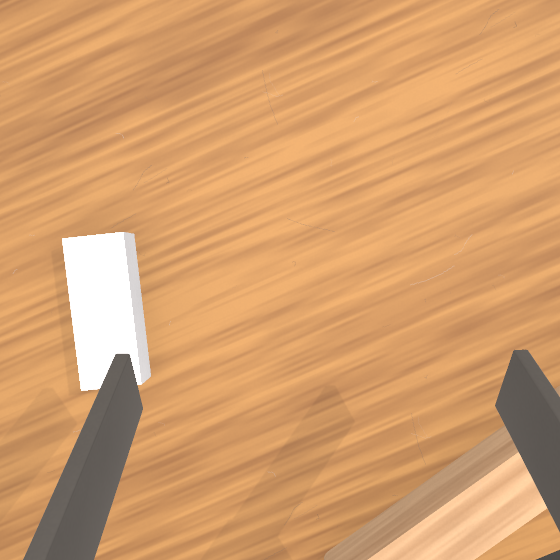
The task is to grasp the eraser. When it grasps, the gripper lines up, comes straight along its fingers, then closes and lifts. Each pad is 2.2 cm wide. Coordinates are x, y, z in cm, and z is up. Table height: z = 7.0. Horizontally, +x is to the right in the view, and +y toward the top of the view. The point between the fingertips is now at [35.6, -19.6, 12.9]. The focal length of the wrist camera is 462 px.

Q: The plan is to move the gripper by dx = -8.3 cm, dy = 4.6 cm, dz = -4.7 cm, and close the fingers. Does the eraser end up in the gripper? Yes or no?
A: Yes

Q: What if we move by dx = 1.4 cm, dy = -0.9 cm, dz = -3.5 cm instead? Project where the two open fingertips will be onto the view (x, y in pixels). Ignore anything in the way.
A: [206, 378] and [495, 376]

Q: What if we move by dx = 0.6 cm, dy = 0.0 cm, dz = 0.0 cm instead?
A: [157, 381] and [522, 377]

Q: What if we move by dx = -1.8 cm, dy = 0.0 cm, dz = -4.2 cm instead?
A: [125, 351] and [402, 349]

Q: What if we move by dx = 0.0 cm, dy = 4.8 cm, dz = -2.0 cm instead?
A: [155, 218] and [476, 214]
